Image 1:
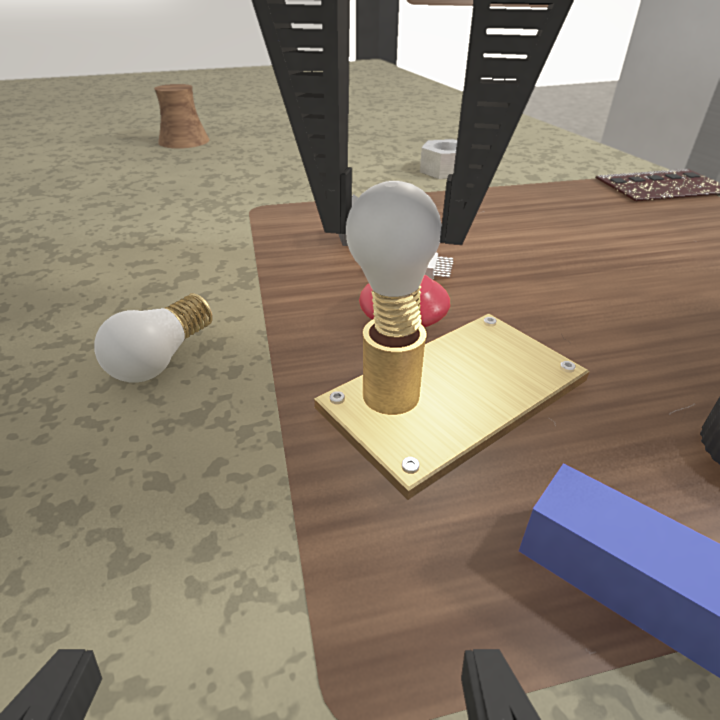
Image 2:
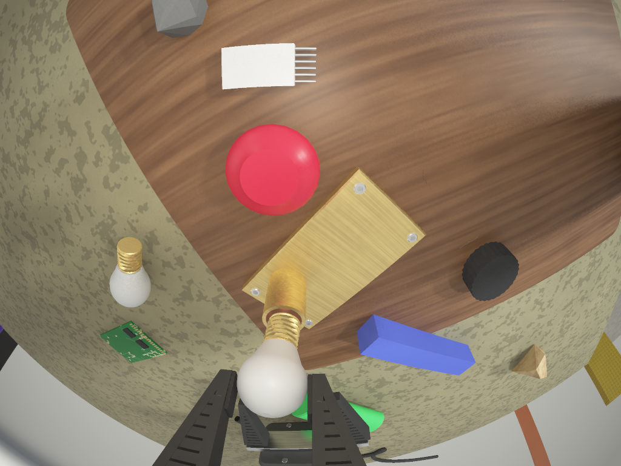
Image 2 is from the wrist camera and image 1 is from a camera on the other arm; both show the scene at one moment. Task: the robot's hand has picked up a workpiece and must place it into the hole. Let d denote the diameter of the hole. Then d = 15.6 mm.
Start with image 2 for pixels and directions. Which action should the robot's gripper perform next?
Swing the workpiece's back end 4.6° to the right, pivoting on its leading end. Move the workpiece 1.2 mm further from the camera. Then guide it straight in.
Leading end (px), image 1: (397, 325)
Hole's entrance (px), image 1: (394, 332)
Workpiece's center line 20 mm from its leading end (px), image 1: (394, 264)
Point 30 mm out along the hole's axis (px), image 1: (399, 239)
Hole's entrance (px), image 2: (283, 320)
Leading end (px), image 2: (284, 322)
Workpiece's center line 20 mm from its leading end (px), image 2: (276, 361)
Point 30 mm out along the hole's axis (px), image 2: (278, 381)
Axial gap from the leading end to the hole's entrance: 2.1 mm
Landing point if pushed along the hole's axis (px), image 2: (285, 318)
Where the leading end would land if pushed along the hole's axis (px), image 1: (397, 330)
